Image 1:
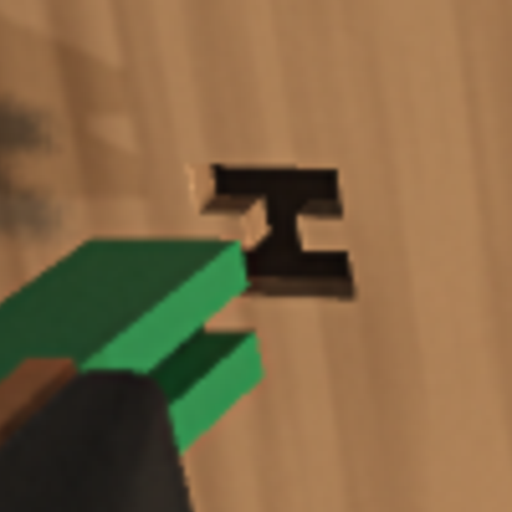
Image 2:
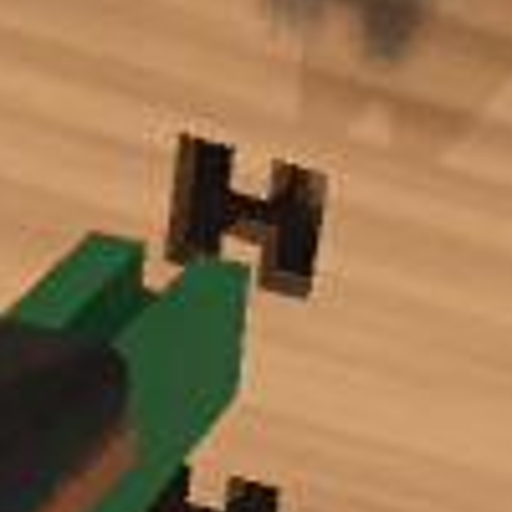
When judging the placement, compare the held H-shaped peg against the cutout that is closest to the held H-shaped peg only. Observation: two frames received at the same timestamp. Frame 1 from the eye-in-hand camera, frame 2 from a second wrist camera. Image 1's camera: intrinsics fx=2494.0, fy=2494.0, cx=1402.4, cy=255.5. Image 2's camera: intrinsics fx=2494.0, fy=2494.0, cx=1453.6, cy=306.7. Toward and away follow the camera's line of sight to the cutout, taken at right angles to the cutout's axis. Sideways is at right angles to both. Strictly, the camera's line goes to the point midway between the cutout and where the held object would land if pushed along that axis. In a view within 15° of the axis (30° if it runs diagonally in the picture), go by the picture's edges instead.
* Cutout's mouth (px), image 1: x=272, y=233
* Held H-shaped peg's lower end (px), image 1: x=182, y=304
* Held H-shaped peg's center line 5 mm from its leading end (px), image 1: x=137, y=341
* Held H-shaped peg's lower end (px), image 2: x=170, y=309
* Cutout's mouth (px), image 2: x=245, y=218
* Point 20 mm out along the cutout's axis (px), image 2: x=69, y=374
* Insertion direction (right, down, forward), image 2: [0.00, -0.42, 0.91]
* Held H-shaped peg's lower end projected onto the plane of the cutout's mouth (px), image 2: x=263, y=224
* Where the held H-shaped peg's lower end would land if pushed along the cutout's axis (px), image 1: x=270, y=216

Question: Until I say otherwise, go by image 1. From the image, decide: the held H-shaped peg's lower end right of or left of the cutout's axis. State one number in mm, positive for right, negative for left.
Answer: -0.7
